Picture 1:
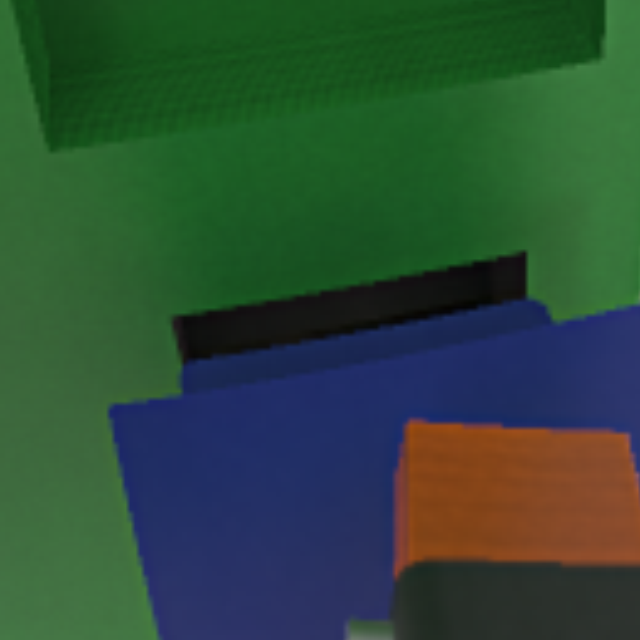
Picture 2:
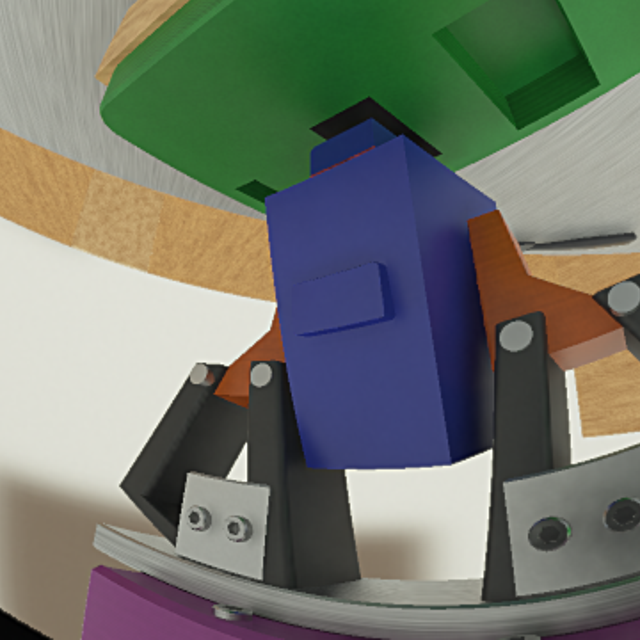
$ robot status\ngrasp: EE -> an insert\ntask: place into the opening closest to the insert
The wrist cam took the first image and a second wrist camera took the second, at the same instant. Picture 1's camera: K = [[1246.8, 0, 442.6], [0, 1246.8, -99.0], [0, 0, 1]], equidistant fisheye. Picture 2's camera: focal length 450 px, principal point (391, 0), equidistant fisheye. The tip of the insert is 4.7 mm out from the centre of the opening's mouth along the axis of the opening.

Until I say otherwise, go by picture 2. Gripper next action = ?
It's lined up and straight, so slide it straight in.
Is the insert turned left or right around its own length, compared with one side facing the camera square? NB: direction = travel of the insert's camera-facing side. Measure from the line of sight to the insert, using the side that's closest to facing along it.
Left
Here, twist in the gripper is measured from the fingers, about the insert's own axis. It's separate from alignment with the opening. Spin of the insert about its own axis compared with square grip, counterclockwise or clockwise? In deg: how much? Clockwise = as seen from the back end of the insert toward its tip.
Counterclockwise, 9 degrees
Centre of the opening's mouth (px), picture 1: (358, 352)
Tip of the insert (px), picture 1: (368, 392)
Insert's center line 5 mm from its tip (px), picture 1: (381, 438)
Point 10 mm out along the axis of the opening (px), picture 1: (384, 441)
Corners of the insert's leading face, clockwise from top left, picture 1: (187, 362), (531, 297), (529, 413), (216, 475)
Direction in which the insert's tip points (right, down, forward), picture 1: [-0.25, -0.43, 0.87]
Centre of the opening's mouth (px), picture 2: (380, 143)
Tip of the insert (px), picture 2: (381, 160)
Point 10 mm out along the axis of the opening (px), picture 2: (385, 181)
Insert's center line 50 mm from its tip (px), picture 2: (416, 394)
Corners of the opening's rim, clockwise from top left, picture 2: (308, 128), (369, 96), (442, 153), (388, 178)
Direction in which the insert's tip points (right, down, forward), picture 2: [-0.12, -0.60, 0.79]
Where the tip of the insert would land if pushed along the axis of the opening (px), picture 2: (379, 142)
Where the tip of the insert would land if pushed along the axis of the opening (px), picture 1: (357, 352)
